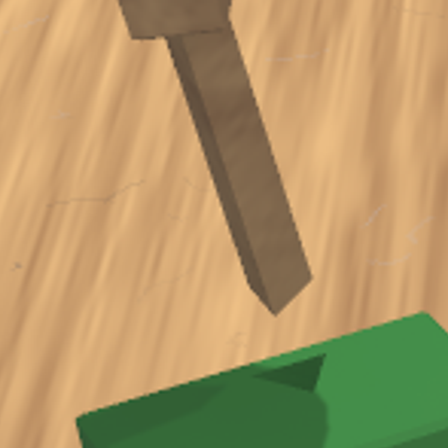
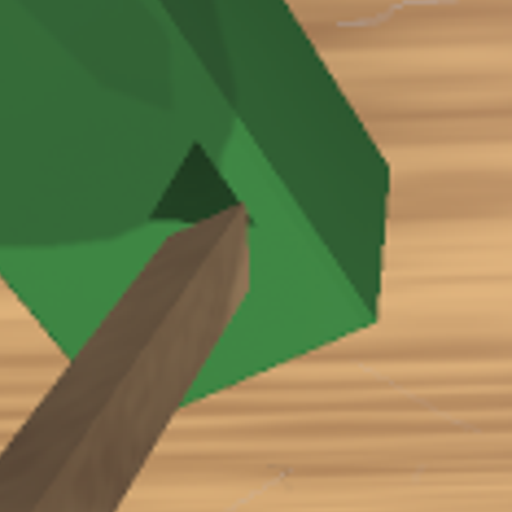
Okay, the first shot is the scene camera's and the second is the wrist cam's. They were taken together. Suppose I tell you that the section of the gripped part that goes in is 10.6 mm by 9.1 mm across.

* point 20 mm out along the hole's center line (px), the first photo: (275, 263)
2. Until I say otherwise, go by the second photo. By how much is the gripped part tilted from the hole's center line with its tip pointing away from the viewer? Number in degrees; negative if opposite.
0
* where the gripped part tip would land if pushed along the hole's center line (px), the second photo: (239, 185)
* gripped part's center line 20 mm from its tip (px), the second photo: (155, 338)
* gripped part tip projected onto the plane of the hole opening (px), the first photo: (292, 360)
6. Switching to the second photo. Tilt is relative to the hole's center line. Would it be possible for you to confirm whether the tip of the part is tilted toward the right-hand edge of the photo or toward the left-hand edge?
It is tilted toward the right-hand edge.
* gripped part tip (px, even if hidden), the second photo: (223, 238)
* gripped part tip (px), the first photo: (279, 297)
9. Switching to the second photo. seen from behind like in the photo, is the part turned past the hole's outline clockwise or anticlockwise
clockwise
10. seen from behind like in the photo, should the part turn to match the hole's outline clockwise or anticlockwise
anticlockwise
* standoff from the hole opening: 12 mm
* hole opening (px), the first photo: (297, 373)
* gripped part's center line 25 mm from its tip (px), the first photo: (238, 170)
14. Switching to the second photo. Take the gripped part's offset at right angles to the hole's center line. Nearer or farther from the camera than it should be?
nearer
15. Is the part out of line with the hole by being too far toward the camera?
Yes
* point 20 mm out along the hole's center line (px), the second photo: (165, 293)
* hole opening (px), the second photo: (199, 195)
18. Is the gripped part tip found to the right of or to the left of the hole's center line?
right
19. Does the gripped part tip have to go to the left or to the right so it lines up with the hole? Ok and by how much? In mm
4 mm left
